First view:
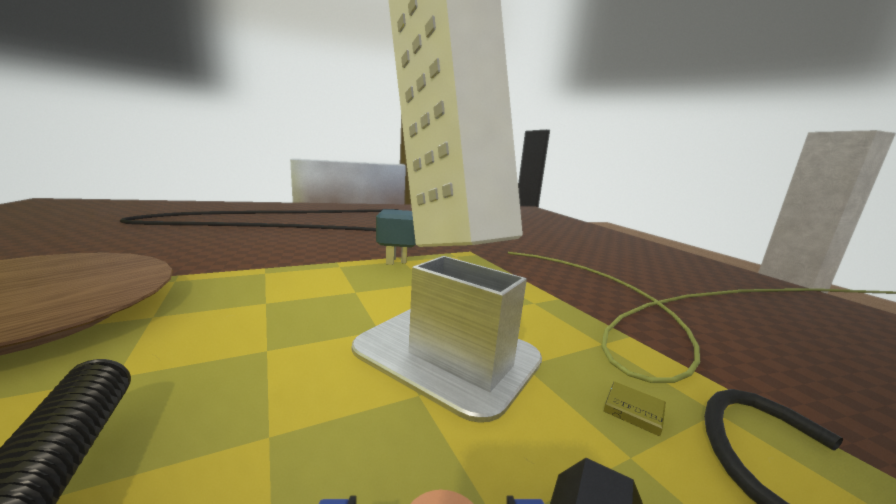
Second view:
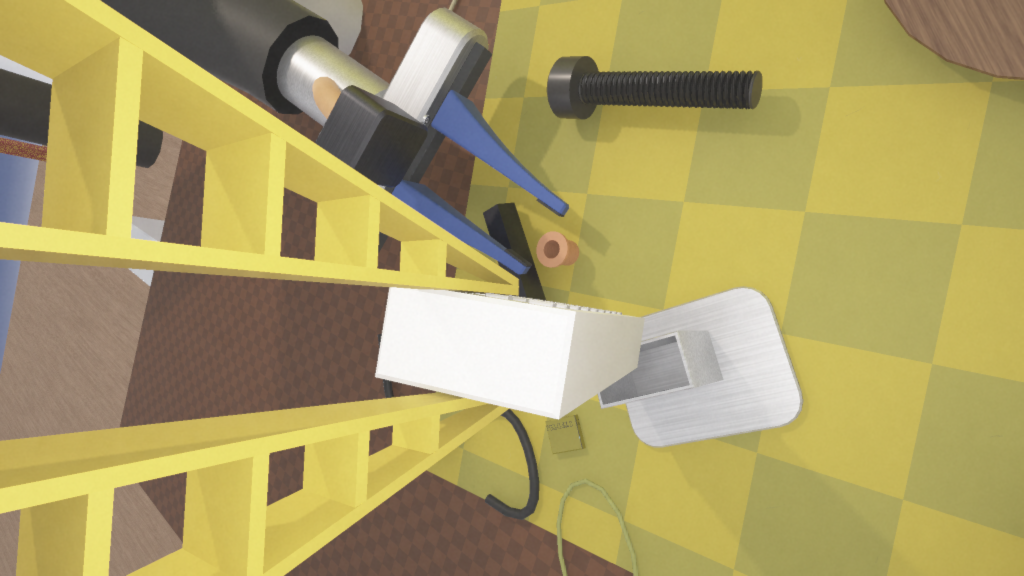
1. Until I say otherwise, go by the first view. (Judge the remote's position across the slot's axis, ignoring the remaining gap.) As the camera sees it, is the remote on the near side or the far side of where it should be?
the near side

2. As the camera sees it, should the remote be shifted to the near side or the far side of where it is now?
the far side

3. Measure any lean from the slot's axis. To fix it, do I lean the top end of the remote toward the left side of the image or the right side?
Right side

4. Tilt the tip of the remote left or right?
Left

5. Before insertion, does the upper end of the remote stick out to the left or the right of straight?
left

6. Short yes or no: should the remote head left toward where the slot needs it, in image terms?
No

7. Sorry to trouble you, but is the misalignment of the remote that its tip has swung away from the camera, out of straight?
No

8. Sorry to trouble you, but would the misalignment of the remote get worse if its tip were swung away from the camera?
No

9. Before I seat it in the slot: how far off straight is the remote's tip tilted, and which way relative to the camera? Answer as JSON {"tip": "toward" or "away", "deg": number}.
{"tip": "toward", "deg": 12}
